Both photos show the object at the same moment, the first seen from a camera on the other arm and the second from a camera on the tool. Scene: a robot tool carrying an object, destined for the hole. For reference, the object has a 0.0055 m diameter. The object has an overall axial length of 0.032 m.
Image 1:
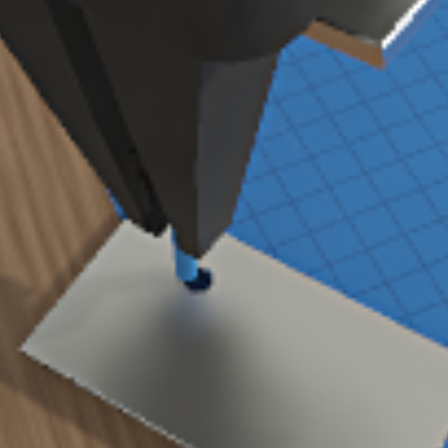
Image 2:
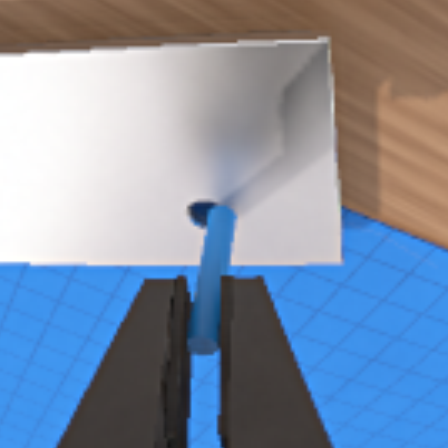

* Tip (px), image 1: (187, 272)
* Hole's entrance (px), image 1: (197, 279)
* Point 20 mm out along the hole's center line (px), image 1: (193, 234)
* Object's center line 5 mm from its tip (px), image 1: (185, 261)
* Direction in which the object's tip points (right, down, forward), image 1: [0.03, 0.59, 0.80]
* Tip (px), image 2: (222, 215)
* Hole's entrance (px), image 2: (205, 214)
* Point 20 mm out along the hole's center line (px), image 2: (191, 292)
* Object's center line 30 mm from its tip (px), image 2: (203, 339)
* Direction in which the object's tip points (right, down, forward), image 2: [-0.01, -0.56, 0.83]
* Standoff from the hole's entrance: 0.02 cm
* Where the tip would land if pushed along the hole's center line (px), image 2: (222, 215)
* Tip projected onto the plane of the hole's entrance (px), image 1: (187, 272)
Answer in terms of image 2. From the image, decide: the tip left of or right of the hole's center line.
Right
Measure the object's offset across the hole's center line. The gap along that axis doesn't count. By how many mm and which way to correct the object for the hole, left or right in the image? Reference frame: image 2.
3.3 mm left
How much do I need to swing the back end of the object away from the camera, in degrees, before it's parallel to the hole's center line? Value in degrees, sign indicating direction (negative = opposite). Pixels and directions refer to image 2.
0.0
